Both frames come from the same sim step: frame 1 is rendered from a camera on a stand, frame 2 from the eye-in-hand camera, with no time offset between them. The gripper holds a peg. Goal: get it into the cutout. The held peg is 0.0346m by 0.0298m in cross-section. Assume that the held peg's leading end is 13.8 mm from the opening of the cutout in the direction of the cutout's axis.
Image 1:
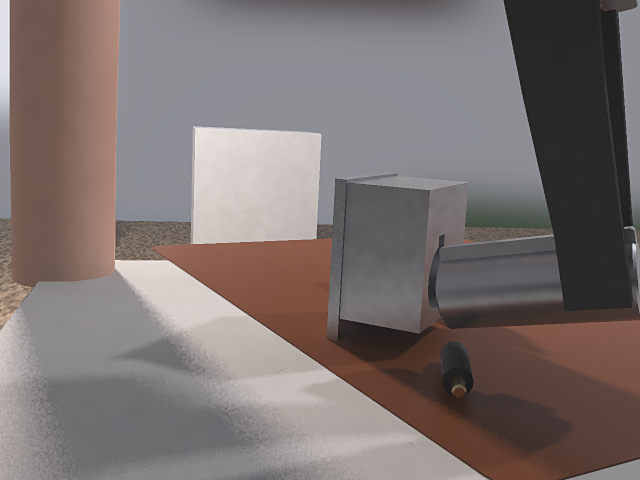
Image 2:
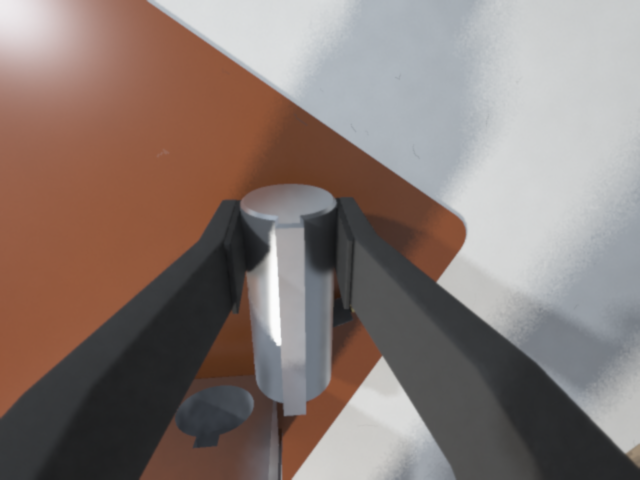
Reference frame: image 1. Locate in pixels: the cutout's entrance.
(438, 277)

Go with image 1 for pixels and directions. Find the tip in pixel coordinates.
(447, 293)

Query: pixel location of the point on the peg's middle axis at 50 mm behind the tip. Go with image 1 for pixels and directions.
(571, 284)

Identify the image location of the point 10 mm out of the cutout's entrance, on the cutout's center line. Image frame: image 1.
(459, 280)

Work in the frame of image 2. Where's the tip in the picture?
(293, 374)

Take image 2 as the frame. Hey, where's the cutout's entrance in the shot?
(215, 408)

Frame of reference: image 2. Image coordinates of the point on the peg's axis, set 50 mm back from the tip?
(290, 266)

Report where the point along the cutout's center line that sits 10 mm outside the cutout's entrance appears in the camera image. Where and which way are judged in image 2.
(213, 387)

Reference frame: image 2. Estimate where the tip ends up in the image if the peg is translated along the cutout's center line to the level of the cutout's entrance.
(295, 404)

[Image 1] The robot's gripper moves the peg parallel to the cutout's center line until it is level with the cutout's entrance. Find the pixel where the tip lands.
(416, 288)

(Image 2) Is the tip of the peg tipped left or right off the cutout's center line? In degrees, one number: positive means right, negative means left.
0.9

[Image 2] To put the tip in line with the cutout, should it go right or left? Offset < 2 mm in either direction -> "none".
left

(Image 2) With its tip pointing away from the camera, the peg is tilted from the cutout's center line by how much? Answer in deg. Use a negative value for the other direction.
13.1

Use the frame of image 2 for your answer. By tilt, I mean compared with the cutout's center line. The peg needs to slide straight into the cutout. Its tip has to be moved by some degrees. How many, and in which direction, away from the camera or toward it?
13.1 degrees, toward the camera.

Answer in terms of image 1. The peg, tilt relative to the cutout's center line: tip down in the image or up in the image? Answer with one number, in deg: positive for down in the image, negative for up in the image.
12.6

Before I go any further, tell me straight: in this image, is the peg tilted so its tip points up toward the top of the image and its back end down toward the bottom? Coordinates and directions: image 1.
No
